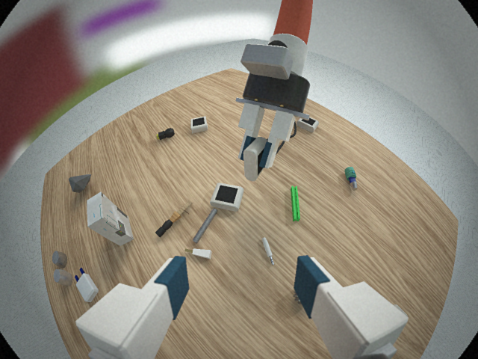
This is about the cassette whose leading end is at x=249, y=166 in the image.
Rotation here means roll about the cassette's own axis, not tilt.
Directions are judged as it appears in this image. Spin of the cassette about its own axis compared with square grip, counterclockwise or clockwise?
counterclockwise
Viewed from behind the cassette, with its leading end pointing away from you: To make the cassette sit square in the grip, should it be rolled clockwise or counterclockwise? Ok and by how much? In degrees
counterclockwise, 6 deg
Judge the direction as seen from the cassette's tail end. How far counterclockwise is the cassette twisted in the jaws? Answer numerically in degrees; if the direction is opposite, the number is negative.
-6
